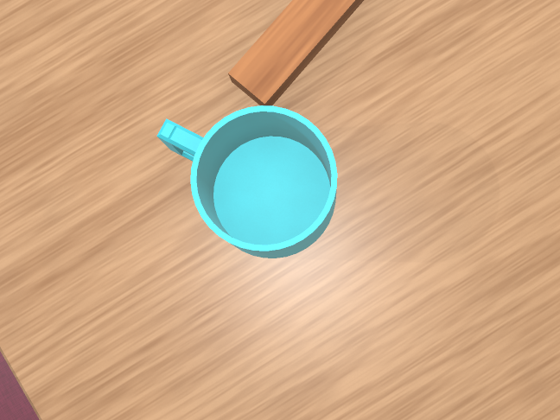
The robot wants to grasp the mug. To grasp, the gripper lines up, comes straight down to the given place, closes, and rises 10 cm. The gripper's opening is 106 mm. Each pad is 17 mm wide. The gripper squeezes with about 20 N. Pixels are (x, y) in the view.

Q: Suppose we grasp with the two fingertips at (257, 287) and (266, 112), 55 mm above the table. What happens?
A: It's held firmly, and lifts cleanly.
